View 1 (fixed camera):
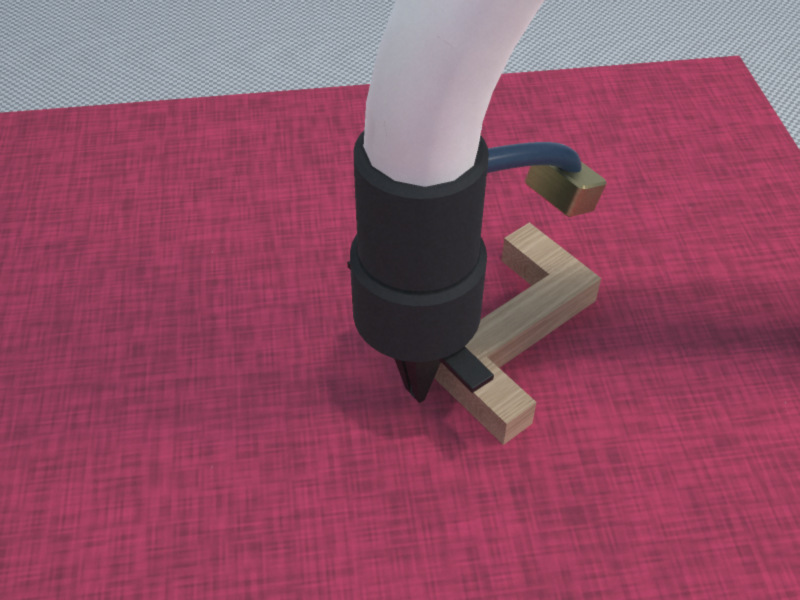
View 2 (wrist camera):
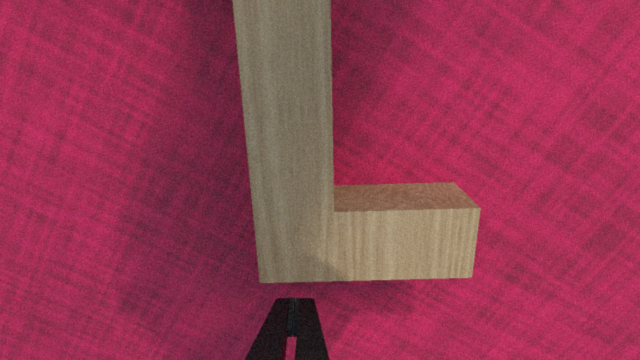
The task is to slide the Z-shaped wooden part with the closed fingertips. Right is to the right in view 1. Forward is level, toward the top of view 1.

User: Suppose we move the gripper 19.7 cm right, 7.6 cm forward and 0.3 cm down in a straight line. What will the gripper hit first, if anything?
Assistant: The Z-shaped wooden part
